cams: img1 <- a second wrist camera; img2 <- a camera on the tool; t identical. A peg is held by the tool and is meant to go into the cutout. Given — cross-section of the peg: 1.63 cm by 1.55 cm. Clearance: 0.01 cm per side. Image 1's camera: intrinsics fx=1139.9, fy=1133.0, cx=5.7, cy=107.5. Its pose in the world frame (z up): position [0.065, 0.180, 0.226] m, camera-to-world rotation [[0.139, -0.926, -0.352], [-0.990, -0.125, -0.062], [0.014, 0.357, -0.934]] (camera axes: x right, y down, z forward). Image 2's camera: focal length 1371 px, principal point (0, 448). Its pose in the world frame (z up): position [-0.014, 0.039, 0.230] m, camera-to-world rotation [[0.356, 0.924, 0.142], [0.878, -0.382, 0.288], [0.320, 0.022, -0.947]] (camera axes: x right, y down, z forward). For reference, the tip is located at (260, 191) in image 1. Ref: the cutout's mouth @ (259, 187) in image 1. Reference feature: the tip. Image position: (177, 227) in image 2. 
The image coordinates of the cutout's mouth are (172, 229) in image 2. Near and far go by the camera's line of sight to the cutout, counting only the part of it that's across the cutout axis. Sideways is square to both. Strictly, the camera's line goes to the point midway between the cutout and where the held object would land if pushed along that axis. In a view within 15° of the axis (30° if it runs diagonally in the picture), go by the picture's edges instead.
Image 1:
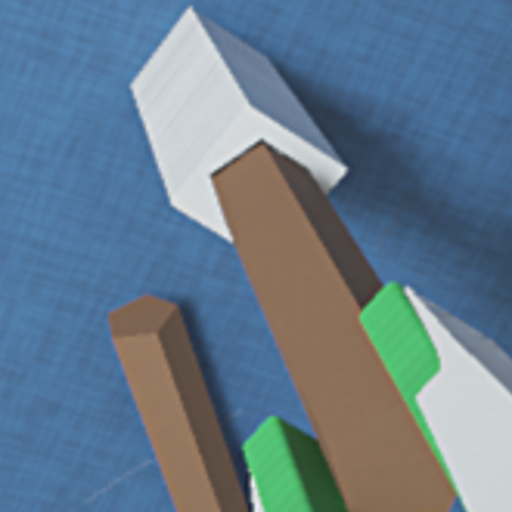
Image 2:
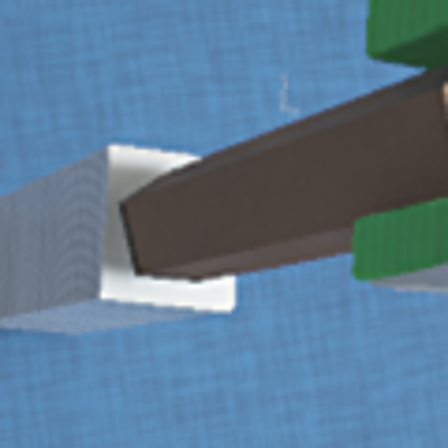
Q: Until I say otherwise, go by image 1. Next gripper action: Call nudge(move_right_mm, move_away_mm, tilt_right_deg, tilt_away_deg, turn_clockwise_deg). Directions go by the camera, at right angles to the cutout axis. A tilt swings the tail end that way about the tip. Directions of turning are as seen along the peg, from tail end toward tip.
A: nudge(0.1, 0.0, 0, 0, 0)
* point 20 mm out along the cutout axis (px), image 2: (243, 208)
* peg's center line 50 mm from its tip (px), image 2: (396, 164)
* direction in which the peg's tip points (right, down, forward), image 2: [-0.32, -0.02, 0.95]
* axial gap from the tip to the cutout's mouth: 2 mm
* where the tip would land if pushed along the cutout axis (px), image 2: (172, 228)
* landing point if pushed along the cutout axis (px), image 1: (258, 187)
